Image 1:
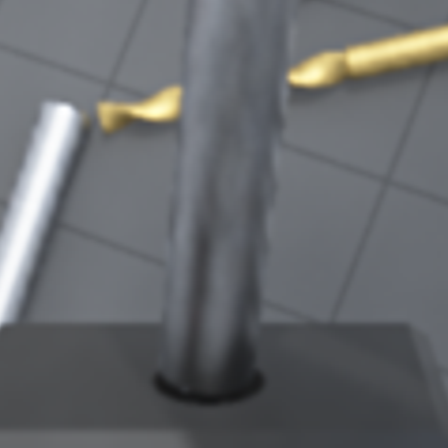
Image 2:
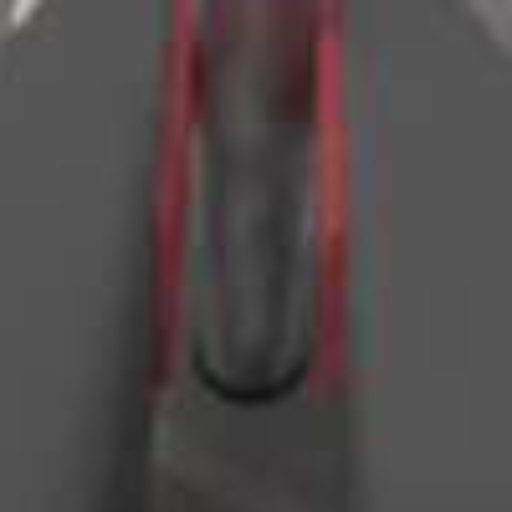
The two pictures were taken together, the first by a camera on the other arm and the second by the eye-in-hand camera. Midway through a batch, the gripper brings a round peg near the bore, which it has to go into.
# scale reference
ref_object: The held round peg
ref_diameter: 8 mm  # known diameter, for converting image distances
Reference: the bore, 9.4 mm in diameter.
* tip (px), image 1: (205, 371)
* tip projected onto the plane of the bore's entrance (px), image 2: (250, 350)
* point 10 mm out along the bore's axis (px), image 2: (253, 282)
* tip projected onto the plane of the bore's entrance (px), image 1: (205, 379)
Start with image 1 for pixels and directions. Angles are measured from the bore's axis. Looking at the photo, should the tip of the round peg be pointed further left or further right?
It should be pointed further right.
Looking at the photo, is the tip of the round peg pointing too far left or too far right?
It's pointing too far left.
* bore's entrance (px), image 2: (251, 354)
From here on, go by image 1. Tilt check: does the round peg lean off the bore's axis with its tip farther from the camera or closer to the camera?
farther
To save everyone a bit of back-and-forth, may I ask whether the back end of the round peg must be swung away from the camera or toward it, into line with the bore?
Away
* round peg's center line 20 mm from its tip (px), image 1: (227, 150)
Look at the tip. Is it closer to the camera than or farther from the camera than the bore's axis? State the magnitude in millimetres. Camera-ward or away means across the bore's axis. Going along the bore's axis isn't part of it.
0.3 mm farther
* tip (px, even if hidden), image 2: (251, 345)
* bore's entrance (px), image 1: (209, 380)
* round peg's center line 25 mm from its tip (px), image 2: (253, 203)
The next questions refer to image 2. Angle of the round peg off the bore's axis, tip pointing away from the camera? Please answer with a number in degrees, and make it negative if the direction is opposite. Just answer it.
10
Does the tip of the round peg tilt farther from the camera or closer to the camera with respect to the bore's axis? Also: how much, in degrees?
10 deg farther
